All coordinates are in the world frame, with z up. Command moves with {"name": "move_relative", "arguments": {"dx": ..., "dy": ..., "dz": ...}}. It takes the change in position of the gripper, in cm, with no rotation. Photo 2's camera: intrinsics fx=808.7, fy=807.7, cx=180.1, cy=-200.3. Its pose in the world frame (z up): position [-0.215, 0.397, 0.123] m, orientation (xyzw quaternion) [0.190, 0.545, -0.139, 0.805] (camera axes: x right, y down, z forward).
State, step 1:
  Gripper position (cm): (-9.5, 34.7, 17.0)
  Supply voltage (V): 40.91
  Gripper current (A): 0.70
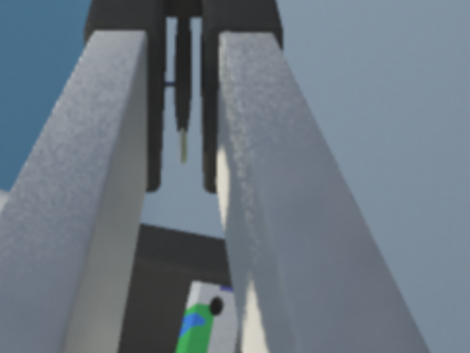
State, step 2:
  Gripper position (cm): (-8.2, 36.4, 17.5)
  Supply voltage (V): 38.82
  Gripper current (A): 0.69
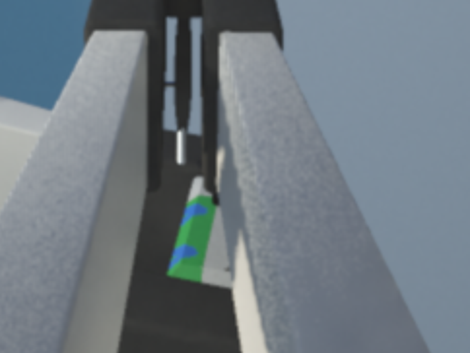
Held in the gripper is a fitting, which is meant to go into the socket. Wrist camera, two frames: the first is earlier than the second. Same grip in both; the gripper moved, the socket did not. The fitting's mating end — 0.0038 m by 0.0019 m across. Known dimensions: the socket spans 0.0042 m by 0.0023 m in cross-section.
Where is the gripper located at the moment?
(-8.2, 36.4, 17.5)
